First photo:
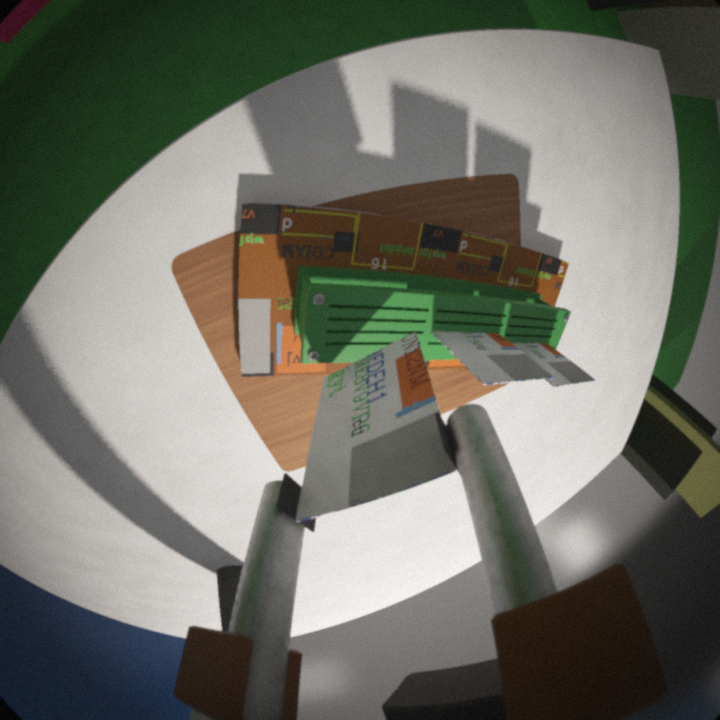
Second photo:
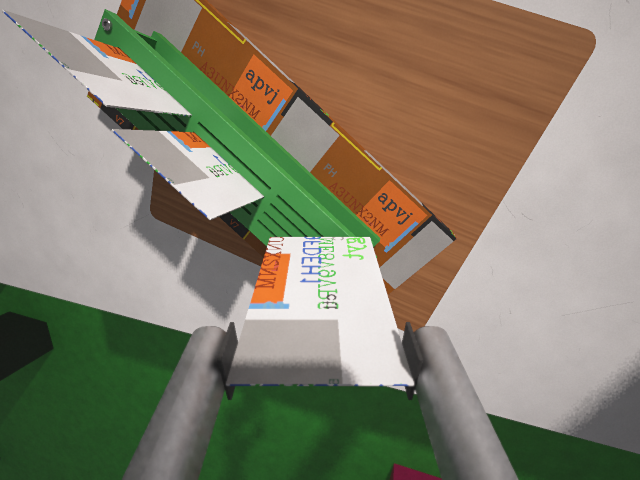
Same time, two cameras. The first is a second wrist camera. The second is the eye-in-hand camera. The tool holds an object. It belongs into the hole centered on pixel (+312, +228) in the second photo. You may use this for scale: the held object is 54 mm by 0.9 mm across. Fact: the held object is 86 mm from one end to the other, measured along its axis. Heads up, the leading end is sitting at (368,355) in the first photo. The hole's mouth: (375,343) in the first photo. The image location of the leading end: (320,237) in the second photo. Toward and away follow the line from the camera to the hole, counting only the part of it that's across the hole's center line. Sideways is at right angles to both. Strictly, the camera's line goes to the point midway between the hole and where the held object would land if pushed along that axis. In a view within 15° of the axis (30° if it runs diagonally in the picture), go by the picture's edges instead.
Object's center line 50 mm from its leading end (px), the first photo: (368,421)
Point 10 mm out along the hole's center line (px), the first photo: (382,352)
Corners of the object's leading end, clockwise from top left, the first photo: (326,376), (412,332), (413,333), (327,377)
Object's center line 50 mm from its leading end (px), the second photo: (320,300)
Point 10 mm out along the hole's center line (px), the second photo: (307,233)
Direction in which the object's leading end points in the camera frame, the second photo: [0.00, -0.50, 0.86]
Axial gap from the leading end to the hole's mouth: 8.5 mm
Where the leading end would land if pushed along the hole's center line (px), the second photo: (323,232)
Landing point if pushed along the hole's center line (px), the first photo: (363,347)
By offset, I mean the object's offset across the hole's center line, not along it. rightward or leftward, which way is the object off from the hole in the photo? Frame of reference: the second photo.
rightward
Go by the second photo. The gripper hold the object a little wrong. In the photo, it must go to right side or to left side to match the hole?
Left side
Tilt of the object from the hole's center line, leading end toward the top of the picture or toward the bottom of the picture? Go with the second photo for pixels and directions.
Up
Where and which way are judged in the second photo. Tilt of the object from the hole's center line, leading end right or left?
Left
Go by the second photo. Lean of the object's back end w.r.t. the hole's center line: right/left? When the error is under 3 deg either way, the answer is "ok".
Right
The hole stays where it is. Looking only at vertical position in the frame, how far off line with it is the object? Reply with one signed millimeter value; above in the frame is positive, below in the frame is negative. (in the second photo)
-2.3 mm
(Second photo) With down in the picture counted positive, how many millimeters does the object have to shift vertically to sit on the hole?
-2.3 mm
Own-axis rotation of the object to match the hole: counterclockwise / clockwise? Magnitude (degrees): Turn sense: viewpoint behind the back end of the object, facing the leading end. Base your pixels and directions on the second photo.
Clockwise, 39 deg
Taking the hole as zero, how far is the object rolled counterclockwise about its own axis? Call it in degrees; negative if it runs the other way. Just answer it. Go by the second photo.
39
